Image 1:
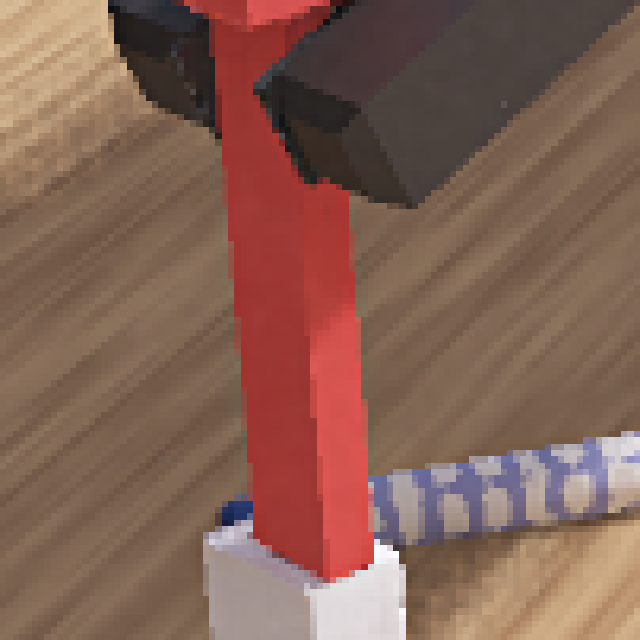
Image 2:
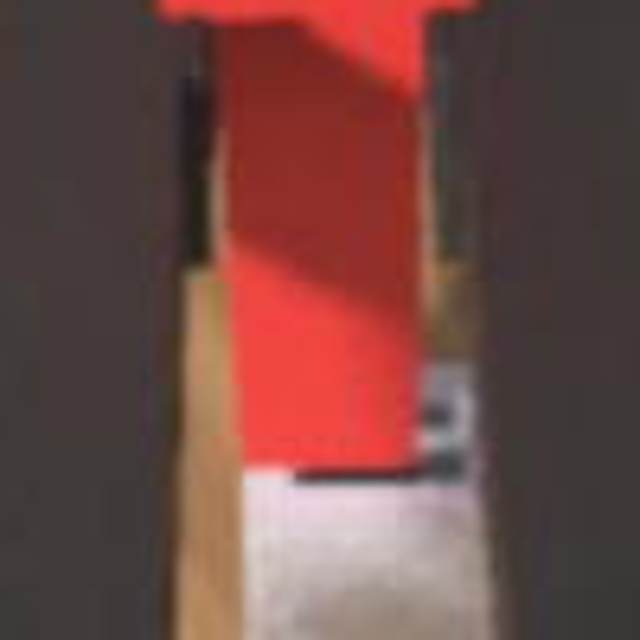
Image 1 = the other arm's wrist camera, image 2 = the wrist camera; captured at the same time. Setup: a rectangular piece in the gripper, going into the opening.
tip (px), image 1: (314, 554)
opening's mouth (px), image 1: (300, 545)
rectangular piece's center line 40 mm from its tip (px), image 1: (279, 106)
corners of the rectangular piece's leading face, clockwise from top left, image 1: (255, 544), (301, 525), (374, 565), (328, 585)
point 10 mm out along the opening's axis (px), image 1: (290, 436)
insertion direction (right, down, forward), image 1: [0.07, 0.94, 0.34]
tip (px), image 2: (329, 432)
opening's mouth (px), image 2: (381, 444)
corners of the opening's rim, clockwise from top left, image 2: (288, 405), (470, 401), (475, 483), (290, 487)
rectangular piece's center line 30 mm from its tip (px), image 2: (321, 135)
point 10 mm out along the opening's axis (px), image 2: (387, 354)
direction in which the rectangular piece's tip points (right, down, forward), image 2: [-0.01, 0.68, 0.73]
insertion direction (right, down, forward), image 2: [-0.04, 0.67, 0.74]
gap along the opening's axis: 0 mm
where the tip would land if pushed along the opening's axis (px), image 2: (329, 435)
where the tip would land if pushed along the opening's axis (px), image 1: (315, 558)
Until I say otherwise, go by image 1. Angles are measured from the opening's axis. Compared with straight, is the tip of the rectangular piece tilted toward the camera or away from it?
The tip is tilted 2.2° away from the camera.
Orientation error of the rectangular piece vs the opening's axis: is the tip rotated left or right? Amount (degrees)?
left, 0.4°
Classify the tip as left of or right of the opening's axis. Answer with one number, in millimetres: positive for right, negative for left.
1
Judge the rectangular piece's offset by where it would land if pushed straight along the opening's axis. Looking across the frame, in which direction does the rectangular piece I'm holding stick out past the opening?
To the right.
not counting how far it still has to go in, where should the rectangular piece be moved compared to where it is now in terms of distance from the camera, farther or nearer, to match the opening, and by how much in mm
farther, 3 mm
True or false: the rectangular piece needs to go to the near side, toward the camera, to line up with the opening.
False
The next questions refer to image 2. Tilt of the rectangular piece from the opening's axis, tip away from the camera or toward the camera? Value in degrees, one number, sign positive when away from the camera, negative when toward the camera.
-0.8
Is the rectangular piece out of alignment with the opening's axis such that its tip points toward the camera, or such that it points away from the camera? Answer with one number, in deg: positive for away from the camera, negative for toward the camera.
-0.8
